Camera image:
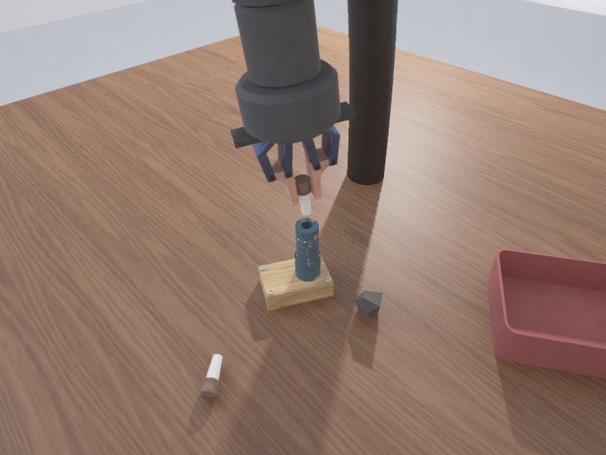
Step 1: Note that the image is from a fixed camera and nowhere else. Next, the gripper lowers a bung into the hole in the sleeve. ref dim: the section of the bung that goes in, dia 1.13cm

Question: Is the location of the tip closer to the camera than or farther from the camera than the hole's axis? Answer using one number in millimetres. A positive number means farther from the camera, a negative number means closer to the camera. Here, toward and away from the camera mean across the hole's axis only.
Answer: 0

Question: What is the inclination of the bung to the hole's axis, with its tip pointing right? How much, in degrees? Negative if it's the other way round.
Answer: 6

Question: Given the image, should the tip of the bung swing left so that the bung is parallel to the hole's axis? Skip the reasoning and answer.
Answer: yes
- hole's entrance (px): (306, 225)
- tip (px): (306, 212)
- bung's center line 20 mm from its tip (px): (304, 196)
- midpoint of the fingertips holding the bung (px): (304, 195)
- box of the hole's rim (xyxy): [301, 221, 312, 228]
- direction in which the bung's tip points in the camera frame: [0.13, 0.74, 0.66]
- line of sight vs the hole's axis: 50°
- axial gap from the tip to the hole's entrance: 16 mm
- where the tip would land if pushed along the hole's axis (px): (306, 225)
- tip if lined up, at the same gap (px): (306, 212)
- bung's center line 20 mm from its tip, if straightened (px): (306, 195)
